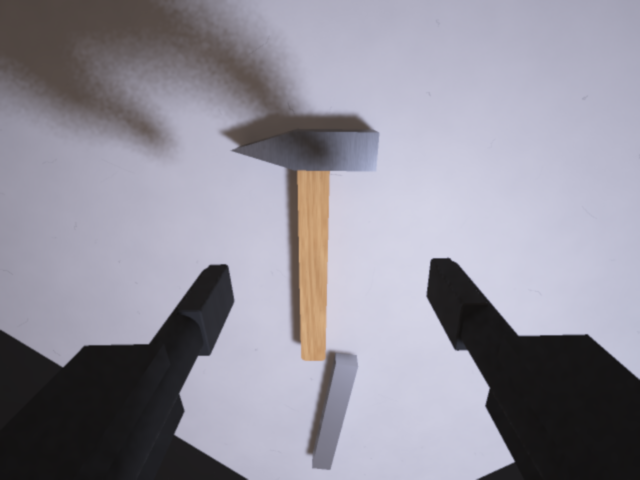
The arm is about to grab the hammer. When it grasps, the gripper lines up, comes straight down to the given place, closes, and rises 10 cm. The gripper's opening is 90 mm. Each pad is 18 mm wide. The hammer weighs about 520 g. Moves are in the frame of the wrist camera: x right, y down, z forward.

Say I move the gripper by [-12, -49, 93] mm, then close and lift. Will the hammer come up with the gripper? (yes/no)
no

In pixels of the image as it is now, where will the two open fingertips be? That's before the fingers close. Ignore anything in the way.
[251, 202] and [369, 198]

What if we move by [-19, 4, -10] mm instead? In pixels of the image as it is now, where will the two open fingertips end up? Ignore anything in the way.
[182, 295] and [391, 290]

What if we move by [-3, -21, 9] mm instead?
[231, 238] and [415, 232]

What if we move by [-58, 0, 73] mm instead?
[178, 268] and [306, 265]

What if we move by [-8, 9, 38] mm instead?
[237, 290] and [391, 286]
